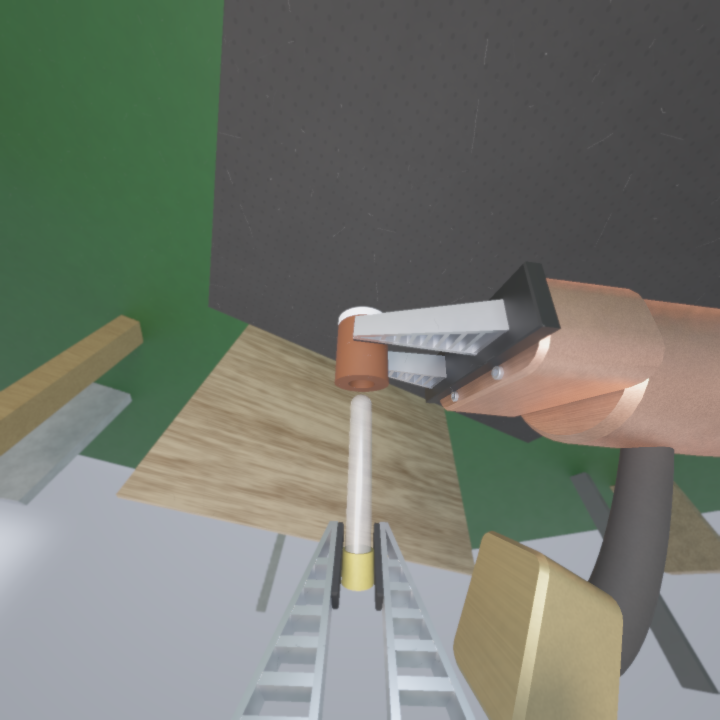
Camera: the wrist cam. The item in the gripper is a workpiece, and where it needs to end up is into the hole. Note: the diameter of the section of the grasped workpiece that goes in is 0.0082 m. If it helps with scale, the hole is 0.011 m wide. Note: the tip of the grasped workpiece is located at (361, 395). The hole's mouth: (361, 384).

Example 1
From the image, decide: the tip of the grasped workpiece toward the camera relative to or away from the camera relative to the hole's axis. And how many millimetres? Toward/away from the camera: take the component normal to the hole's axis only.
0 mm
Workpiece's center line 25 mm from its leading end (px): (360, 462)
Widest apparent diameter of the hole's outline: 27 px
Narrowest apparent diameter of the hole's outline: 8 px
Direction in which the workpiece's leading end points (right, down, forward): [0.02, -0.91, 0.41]
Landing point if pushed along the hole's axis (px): (361, 384)
